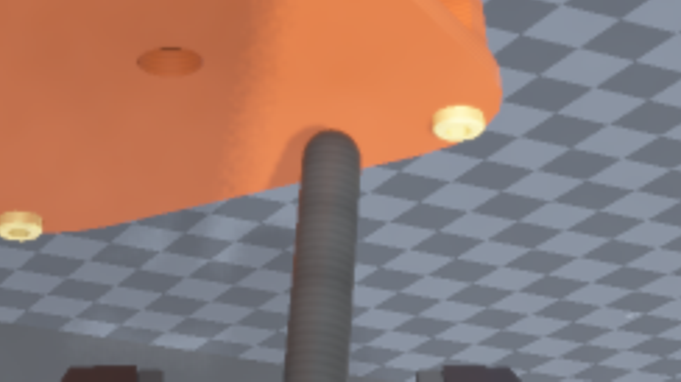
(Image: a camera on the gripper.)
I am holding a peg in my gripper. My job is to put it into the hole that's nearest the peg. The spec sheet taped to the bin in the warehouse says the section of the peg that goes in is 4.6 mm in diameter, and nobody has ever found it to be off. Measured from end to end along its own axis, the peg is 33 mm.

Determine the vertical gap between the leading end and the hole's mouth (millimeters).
3
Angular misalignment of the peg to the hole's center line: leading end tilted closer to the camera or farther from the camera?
Farther
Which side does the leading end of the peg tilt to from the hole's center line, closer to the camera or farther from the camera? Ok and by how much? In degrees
4° farther
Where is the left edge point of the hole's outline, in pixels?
[137, 63]
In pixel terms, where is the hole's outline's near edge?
[168, 47]
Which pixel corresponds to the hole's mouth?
[170, 62]
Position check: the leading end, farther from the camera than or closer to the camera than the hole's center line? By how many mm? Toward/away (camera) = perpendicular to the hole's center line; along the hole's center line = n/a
6 mm farther
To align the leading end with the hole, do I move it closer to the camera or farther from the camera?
Closer
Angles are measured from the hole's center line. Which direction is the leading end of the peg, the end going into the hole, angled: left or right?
right
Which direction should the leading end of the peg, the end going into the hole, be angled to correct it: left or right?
left
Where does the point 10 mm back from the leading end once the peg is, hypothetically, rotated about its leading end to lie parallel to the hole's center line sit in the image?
[341, 259]
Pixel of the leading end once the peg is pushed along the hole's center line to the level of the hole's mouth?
[331, 93]
